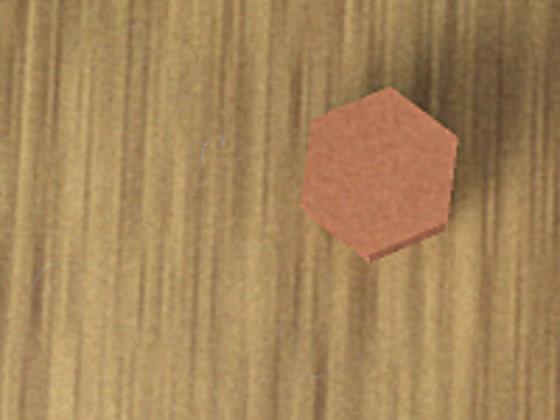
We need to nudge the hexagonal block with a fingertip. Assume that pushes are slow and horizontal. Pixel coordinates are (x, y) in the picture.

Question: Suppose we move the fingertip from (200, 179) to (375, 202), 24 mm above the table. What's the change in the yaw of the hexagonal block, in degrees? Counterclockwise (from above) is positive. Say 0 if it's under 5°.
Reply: 47
